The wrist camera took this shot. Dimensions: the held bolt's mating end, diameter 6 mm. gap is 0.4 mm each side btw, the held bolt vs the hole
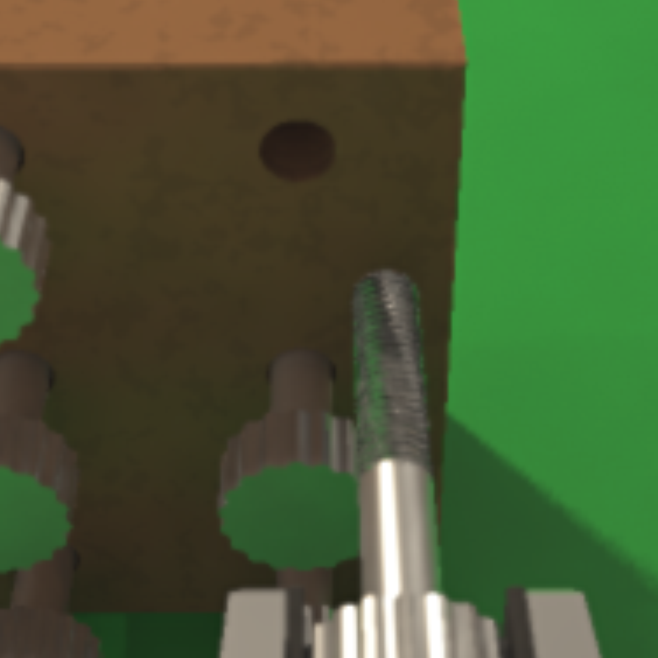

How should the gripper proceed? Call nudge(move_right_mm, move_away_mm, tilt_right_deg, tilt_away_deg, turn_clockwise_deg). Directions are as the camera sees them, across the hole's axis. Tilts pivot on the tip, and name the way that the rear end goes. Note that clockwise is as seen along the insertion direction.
nudge(-7.4, -14.0, 0, 0, 0)
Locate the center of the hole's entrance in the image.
(298, 151)
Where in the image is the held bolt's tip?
(384, 293)
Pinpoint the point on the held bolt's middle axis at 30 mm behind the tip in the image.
(401, 579)
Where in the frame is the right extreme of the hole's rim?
(337, 150)
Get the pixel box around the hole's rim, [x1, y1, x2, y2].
[259, 120, 336, 181]
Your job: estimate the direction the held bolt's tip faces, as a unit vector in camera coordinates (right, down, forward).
[0.00, -0.53, 0.85]
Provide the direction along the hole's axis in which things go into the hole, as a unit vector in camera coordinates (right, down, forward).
[0.00, -0.53, 0.85]
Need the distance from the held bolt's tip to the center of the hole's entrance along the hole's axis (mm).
3 mm
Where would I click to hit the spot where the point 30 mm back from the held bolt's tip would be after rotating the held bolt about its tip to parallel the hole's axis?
(401, 579)
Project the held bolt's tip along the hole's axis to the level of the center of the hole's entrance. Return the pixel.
(383, 268)
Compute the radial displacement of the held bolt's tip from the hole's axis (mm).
16 mm
